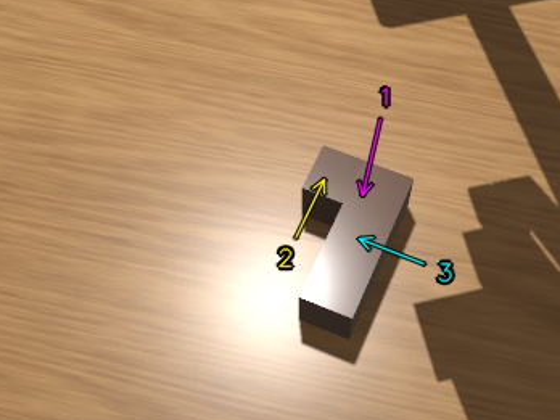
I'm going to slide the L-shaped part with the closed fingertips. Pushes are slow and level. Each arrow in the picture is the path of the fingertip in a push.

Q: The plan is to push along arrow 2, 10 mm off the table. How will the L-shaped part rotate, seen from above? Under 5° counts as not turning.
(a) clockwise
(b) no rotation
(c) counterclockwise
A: a

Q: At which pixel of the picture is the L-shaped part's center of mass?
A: (351, 235)
